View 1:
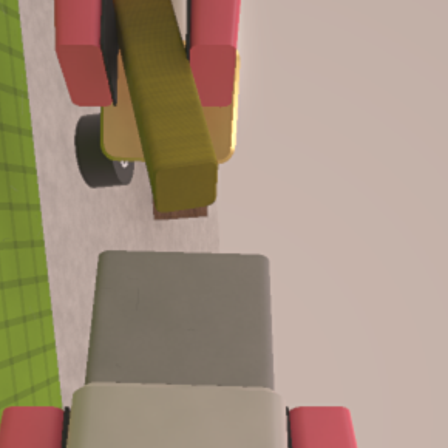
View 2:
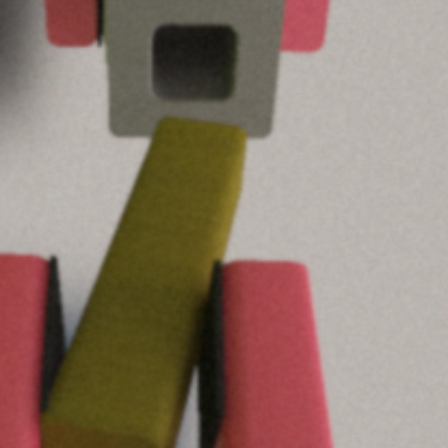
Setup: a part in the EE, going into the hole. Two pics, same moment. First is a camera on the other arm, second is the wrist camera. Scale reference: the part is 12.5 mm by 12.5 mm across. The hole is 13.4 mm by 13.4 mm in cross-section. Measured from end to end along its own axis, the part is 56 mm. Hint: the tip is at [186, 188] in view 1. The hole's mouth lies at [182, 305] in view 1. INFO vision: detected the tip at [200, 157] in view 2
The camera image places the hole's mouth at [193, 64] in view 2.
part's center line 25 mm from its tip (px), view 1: [163, 99]
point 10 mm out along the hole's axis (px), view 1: [183, 261]
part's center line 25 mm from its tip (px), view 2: [163, 270]
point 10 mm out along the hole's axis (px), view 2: [195, 94]
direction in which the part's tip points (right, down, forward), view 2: [0.22, -0.65, 0.73]
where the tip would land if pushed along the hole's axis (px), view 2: [193, 64]
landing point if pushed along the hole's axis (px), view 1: [182, 305]
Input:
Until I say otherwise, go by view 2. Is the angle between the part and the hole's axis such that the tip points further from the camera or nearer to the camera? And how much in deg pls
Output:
1 degree nearer
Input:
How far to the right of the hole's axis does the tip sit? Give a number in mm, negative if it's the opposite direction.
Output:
0.0
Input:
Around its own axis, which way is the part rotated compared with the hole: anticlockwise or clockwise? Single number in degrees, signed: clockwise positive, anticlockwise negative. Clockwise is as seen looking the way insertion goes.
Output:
1
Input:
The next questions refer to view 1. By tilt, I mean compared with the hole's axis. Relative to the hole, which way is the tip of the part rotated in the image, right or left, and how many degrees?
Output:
Right, 12 degrees
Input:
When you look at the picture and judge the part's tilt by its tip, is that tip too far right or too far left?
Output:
The tip is too far right.
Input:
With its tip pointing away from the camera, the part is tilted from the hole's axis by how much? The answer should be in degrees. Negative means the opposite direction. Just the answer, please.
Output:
3
